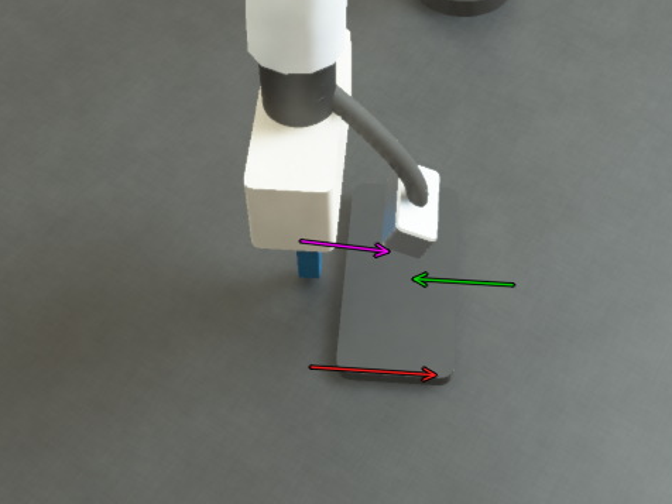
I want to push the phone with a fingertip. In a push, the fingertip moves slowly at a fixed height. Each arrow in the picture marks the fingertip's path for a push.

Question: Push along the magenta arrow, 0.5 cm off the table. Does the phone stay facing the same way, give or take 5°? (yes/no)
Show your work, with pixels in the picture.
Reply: The push goes from [301, 241] to [387, 251].
In the picture, it goes mostly right.
The center of mass is at [400, 278].
The push's line passes above the center of mass.
Pushing right, above the center of mass, turns it clockwise.
Answer: no
